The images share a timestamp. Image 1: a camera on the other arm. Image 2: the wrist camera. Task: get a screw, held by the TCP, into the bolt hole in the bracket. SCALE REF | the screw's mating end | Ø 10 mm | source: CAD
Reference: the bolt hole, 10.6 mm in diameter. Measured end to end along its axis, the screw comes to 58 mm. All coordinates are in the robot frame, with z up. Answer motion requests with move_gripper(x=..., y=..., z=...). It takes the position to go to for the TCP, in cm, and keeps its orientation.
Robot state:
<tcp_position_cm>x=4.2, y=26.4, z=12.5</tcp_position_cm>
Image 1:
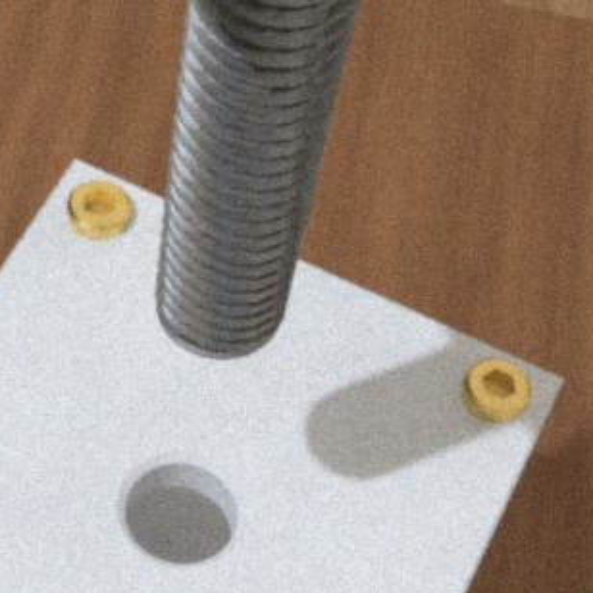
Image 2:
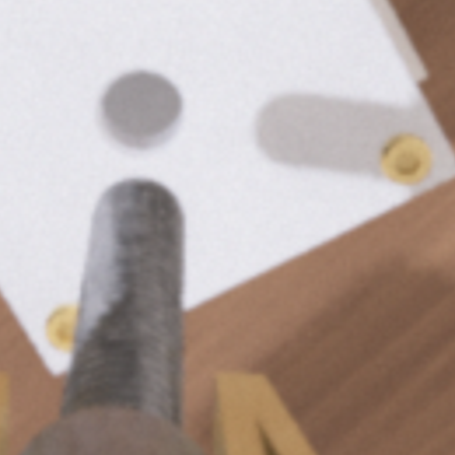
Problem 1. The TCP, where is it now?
x=4.2, y=26.4, z=12.5
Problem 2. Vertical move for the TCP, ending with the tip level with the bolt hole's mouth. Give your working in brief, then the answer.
Now at x=4.2, y=26.4, z=12.5
Move by x=0.0, y=0.0, z=-3.2
x: 4.2 + 0.0 = 4.2
y: 26.4 + 0.0 = 26.4
z: 12.5 - 3.2 = 9.3
Answer: move_gripper(x=4.2, y=26.4, z=9.3)
